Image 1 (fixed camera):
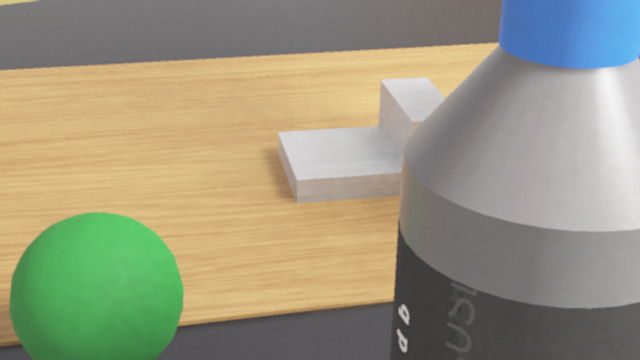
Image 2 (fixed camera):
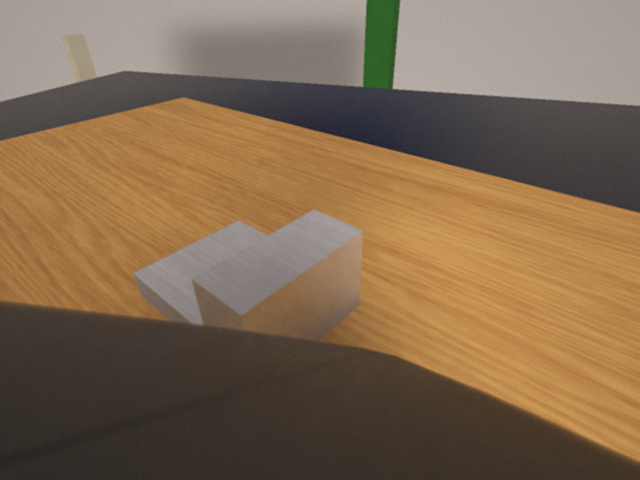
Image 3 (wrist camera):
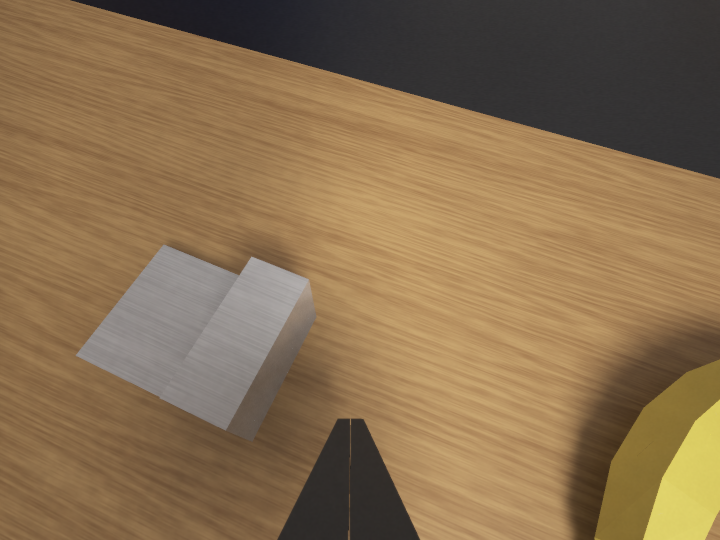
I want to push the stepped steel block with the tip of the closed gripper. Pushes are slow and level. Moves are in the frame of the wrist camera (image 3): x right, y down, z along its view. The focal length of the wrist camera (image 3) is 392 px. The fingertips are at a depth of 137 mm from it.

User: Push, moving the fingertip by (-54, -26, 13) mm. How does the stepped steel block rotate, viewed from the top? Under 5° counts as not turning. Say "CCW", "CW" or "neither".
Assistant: CW

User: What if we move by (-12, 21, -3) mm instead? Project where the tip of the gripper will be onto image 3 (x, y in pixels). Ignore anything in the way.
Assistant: (316, 492)
